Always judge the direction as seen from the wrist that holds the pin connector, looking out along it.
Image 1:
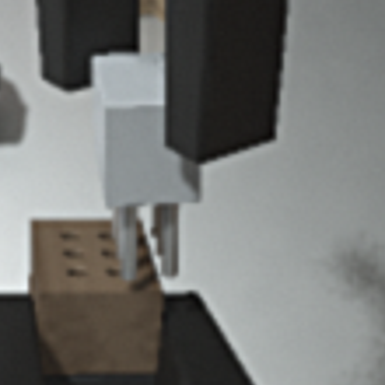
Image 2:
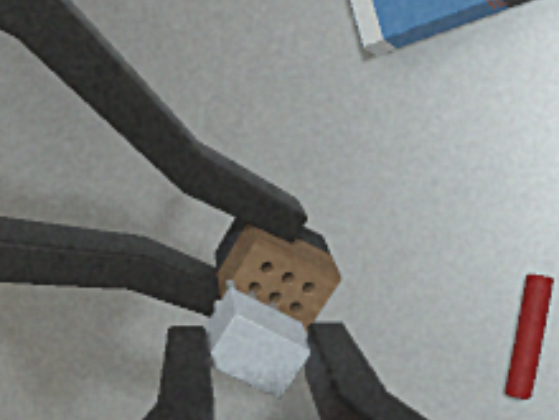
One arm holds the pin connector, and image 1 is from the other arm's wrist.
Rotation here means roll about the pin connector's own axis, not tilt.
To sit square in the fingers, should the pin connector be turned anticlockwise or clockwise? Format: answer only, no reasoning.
Anticlockwise
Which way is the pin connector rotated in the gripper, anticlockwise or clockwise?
Clockwise
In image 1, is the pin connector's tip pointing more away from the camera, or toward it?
Away
